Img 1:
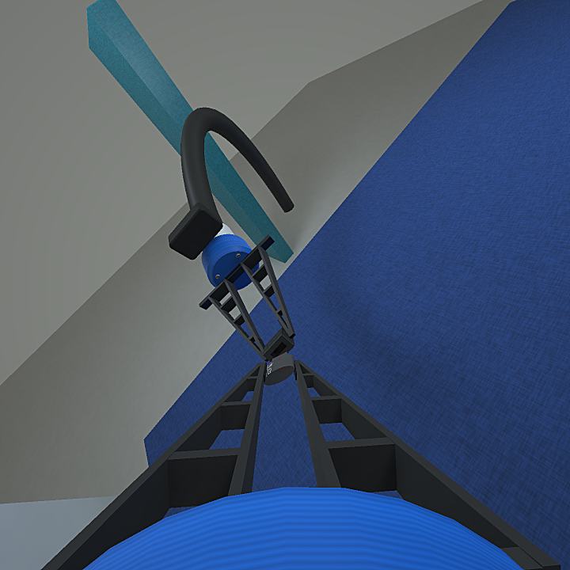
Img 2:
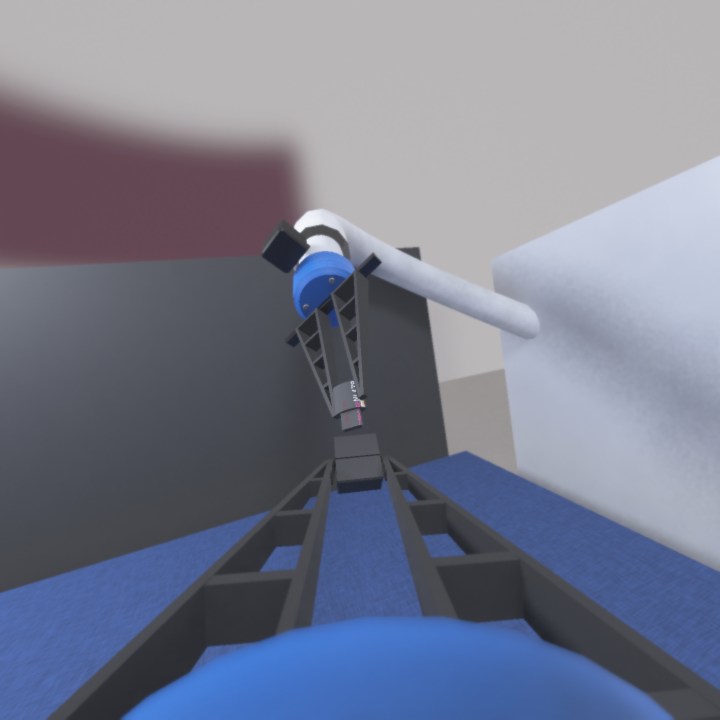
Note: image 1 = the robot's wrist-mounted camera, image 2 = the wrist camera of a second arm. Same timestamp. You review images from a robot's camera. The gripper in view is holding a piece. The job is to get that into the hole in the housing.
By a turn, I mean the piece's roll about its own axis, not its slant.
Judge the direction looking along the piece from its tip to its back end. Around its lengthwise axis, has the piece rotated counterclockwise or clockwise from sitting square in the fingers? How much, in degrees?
clockwise, 25 degrees

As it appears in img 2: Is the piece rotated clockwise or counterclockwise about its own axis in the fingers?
clockwise

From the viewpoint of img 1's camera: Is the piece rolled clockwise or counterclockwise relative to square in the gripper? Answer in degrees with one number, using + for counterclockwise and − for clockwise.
25

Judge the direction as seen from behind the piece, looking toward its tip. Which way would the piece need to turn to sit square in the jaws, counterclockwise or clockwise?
clockwise

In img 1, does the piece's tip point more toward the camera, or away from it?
away
